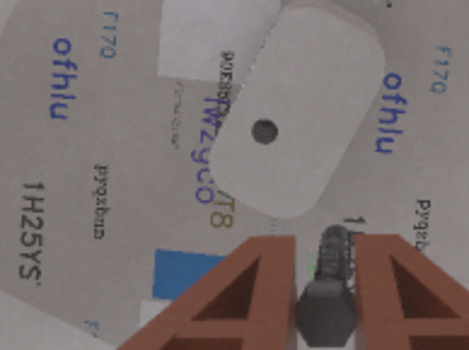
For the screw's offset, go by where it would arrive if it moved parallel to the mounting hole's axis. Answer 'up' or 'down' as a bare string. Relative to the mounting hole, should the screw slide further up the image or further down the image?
down
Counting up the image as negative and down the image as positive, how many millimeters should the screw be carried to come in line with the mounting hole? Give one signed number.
+9 mm
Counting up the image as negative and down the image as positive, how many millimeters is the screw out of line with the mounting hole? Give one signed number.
-9 mm
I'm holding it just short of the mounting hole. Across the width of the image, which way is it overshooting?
To the right.
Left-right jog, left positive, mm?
16 mm
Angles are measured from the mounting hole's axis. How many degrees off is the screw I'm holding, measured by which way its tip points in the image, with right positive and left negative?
2°
